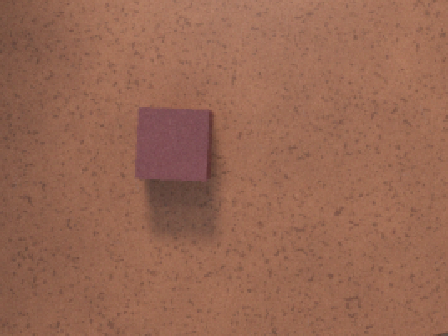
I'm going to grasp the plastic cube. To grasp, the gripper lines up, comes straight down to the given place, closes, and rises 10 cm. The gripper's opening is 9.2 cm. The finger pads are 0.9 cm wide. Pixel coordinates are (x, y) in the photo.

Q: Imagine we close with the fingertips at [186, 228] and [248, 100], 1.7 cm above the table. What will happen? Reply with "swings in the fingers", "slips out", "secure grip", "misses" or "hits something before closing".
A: slips out
